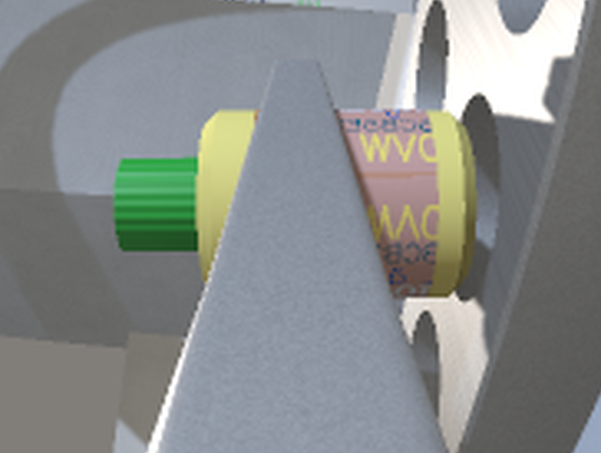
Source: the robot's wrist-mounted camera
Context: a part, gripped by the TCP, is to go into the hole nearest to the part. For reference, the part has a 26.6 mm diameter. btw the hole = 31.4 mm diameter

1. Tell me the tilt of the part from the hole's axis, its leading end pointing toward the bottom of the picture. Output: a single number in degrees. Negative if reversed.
-4

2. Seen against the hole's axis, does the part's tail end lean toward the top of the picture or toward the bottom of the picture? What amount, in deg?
down, 4 degrees

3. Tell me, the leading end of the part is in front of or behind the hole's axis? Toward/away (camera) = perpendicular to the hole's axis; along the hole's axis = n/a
in front

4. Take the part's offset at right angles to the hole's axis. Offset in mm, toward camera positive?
5.2 mm
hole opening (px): (469, 197)
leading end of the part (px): (459, 203)
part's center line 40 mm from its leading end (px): (179, 204)
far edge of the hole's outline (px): (446, 196)
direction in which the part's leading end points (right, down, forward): [1.00, 0.00, -0.02]
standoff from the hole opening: 2.8 mm
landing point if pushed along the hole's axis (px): (478, 205)
